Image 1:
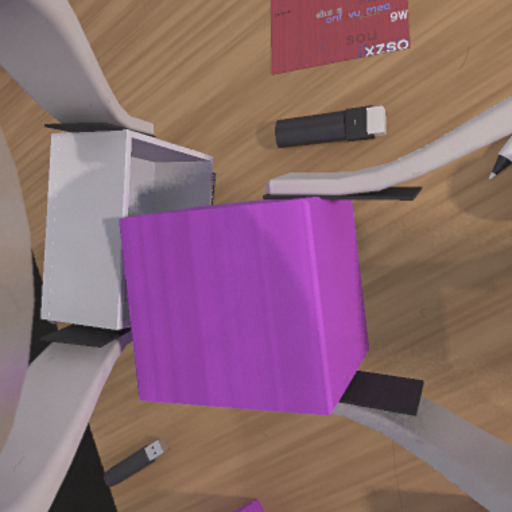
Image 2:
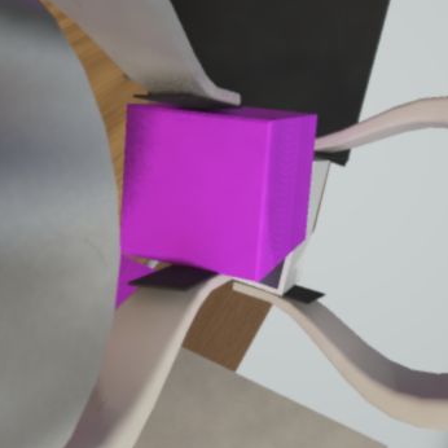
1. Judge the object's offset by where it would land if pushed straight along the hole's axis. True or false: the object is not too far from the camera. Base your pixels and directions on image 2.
True
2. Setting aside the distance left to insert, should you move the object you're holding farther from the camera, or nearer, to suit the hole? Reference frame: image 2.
Farther
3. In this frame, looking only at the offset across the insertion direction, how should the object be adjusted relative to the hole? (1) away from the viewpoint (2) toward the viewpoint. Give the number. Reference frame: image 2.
1
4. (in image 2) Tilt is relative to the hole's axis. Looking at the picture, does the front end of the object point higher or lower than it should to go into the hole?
higher
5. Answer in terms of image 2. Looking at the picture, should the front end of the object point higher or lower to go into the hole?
lower
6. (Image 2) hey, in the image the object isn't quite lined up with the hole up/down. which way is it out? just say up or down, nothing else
up
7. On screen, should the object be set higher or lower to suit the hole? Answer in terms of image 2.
lower
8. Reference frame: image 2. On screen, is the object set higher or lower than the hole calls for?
higher
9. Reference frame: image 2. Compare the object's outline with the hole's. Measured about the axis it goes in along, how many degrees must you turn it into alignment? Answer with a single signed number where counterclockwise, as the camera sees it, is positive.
-7 degrees
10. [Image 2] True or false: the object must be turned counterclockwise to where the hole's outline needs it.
False
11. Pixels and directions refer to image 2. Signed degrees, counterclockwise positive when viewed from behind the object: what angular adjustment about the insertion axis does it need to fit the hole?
-7
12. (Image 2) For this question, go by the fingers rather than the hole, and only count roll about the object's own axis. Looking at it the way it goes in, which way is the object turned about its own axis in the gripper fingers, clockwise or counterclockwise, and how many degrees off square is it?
6° clockwise
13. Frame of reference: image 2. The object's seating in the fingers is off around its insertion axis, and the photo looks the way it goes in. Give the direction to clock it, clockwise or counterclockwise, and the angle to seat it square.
counterclockwise, 6°
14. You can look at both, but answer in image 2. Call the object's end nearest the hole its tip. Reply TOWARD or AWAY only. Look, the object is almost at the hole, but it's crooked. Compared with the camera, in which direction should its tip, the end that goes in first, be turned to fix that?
AWAY
